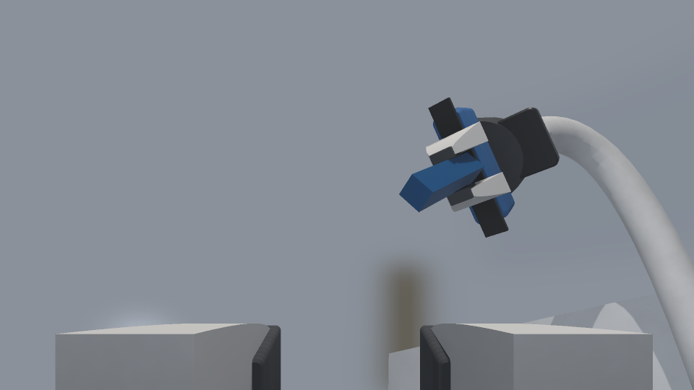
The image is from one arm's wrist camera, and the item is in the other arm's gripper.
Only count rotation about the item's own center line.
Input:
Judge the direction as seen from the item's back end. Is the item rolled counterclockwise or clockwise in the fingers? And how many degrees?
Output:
clockwise, 29°

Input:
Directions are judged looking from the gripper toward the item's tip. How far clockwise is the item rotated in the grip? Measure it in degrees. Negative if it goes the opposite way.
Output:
29
